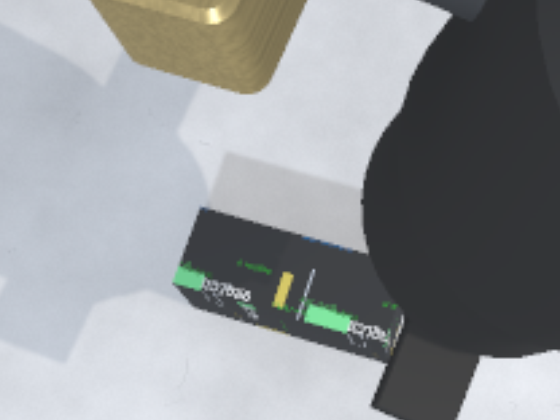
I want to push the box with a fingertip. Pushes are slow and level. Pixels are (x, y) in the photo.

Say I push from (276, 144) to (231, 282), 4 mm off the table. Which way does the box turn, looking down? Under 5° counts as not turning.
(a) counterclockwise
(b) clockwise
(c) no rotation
a
